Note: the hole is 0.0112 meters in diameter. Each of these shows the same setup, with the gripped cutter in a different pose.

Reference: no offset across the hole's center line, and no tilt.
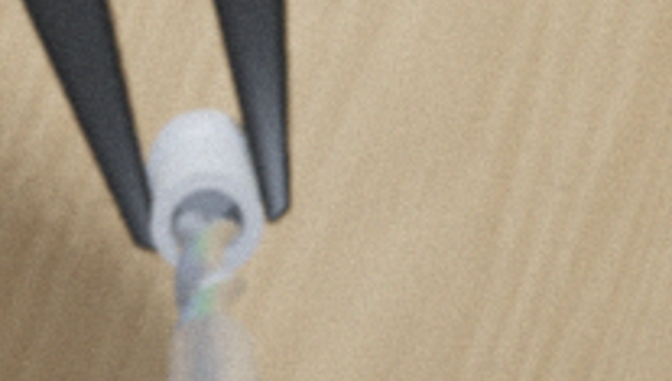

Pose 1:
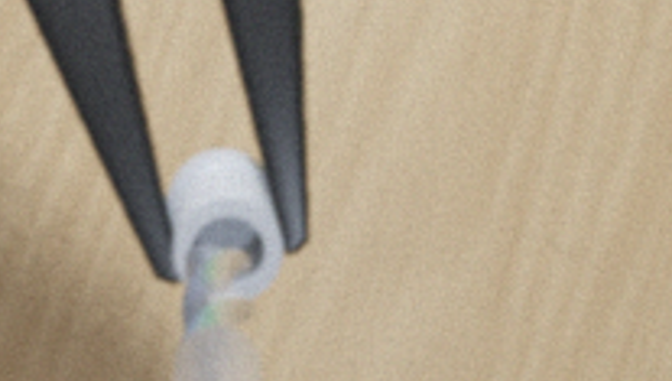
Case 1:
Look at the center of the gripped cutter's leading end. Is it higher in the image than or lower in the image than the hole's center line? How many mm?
0 mm

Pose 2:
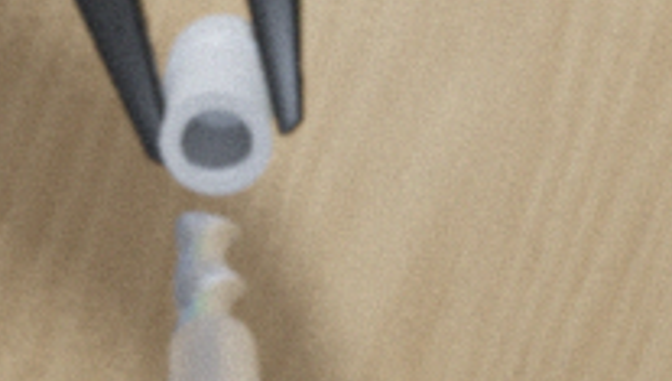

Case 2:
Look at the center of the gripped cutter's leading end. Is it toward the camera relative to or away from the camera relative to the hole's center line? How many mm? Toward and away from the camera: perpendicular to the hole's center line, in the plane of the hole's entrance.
11 mm away

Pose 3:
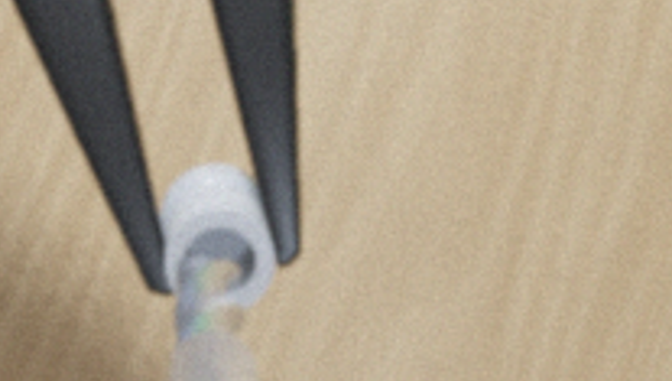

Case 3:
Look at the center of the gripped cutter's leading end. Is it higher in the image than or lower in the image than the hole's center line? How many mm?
0 mm

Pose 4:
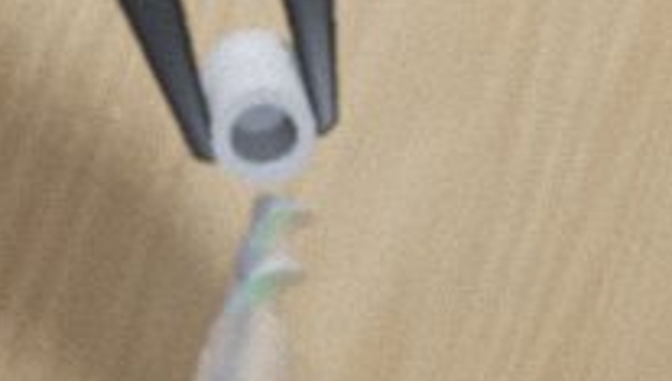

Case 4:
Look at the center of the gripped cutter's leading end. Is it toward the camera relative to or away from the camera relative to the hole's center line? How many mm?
5 mm away

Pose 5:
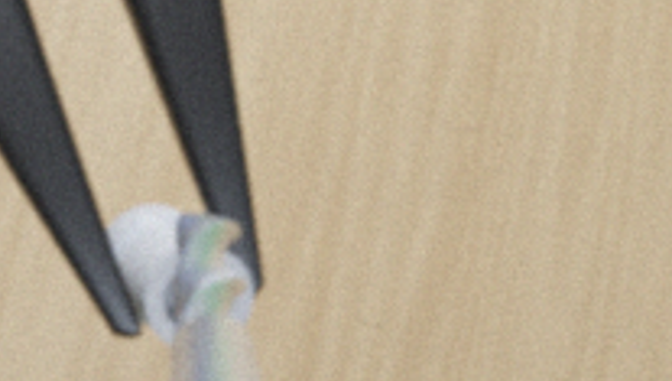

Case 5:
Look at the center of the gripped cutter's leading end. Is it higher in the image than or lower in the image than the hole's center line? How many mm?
11 mm higher

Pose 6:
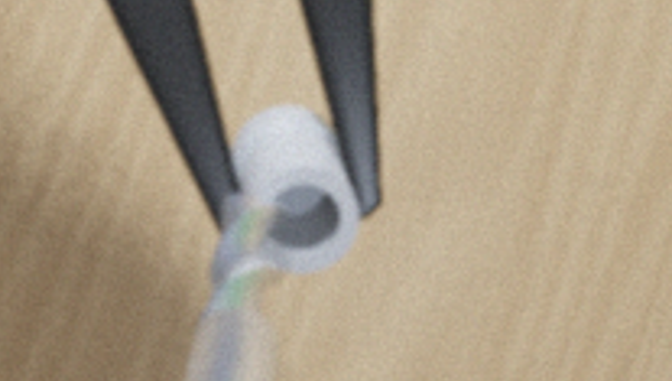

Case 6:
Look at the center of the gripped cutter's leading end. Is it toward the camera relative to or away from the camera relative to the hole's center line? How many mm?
3 mm toward

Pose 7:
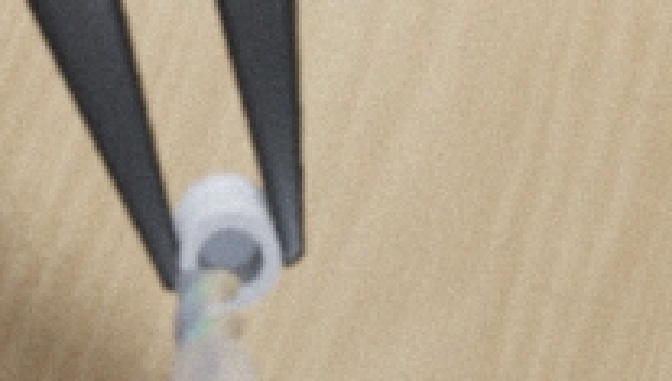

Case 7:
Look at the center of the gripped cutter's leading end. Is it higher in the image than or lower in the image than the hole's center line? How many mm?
1 mm higher
